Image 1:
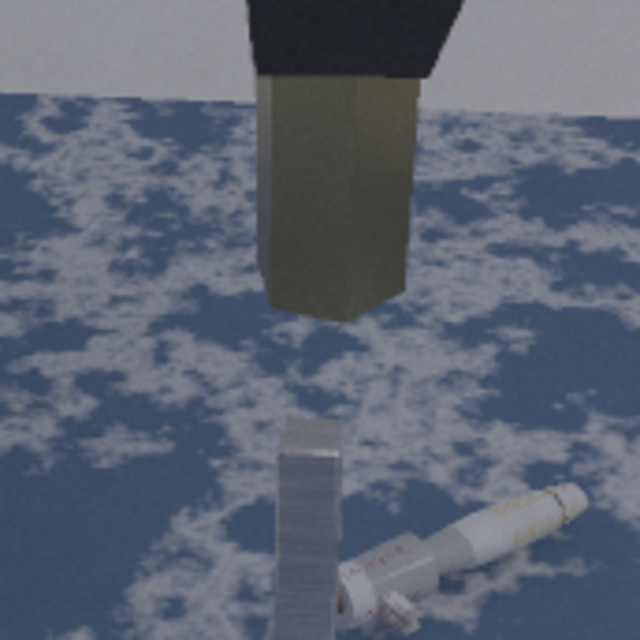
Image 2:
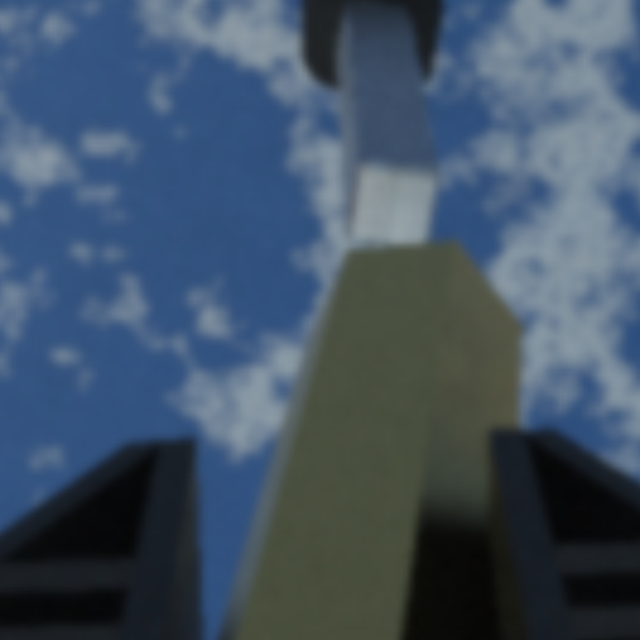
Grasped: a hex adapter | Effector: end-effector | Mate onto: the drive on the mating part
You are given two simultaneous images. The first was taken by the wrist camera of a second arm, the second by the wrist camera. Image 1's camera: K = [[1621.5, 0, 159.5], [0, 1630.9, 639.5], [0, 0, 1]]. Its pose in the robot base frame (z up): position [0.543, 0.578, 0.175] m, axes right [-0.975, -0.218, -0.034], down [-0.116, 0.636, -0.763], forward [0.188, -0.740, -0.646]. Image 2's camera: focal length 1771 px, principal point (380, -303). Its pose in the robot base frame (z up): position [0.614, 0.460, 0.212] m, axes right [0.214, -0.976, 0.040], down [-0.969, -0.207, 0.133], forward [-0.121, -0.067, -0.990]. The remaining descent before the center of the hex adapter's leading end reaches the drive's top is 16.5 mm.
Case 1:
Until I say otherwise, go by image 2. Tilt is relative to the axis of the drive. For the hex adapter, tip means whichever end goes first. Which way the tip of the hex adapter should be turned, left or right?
It should be turned to the left.
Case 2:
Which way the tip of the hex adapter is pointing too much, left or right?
It points too much to the right.
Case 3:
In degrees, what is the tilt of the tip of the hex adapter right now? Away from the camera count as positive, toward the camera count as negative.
+2°
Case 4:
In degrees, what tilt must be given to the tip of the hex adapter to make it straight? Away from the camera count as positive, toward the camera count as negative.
-2°
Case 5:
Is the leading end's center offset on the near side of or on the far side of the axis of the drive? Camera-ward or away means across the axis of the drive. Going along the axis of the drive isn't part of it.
far side
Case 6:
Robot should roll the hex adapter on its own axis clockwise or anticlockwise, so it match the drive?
anticlockwise
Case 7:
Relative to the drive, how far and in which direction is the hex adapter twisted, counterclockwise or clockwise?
It's twisted 13° clockwise.
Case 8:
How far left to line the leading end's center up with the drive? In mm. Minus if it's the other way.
0.5
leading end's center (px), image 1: (329, 279)
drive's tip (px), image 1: (311, 433)
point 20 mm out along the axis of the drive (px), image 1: (316, 248)
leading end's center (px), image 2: (414, 331)
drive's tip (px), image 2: (392, 208)
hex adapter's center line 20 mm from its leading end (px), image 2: (384, 502)
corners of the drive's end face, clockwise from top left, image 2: (362, 169), (434, 179), (422, 246), (351, 237)
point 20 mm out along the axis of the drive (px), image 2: (407, 338)
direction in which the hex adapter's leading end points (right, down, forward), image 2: [0.10, -0.12, 0.99]
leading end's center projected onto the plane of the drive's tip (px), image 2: (401, 225)
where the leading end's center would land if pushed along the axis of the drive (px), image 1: (324, 429)
